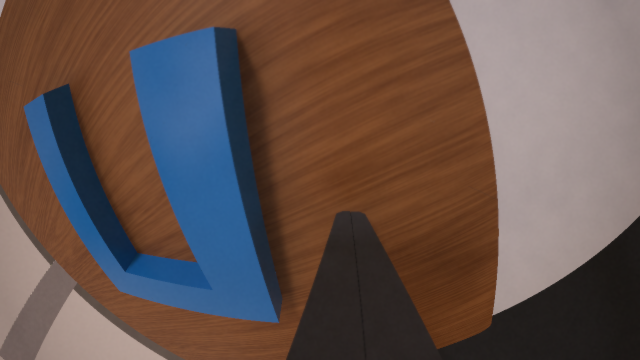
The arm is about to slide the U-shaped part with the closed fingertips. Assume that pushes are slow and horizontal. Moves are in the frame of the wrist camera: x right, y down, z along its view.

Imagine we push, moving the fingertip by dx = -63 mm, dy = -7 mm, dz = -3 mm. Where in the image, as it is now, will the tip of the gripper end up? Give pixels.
[188, 194]

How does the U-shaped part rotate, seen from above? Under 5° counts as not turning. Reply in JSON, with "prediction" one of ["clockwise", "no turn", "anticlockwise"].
{"prediction": "anticlockwise"}

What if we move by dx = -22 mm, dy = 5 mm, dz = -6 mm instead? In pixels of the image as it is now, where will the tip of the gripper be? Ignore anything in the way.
[287, 231]
